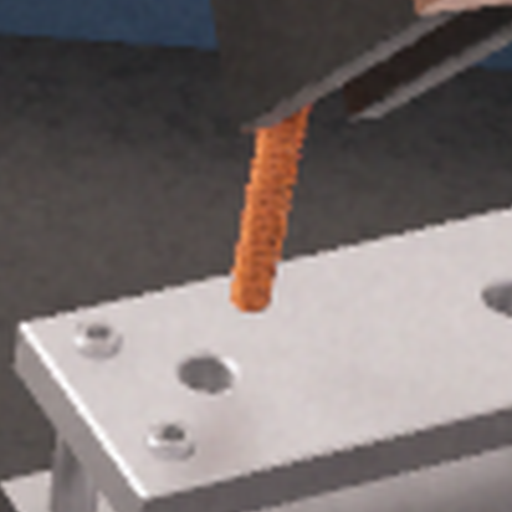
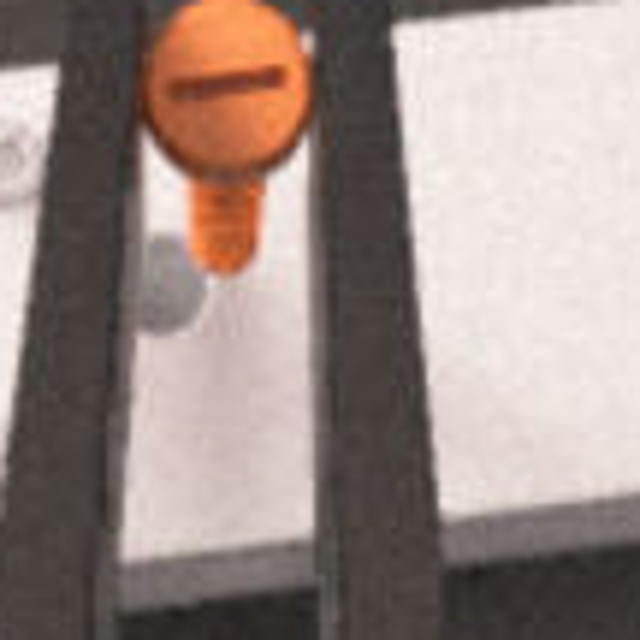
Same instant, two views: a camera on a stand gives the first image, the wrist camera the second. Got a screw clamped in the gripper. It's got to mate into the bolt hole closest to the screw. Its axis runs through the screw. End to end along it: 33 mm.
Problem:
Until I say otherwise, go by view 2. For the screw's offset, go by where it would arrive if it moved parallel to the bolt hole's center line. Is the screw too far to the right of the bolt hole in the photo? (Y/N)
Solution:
Y
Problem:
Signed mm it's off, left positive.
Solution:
-3.5 mm
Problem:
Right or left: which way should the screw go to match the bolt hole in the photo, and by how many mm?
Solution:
Left, 3.5 mm
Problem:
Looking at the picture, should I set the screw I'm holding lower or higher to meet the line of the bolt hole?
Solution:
lower
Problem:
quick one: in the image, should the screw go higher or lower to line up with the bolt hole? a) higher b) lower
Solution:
b
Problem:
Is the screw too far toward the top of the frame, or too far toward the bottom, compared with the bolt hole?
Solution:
Too far toward the top
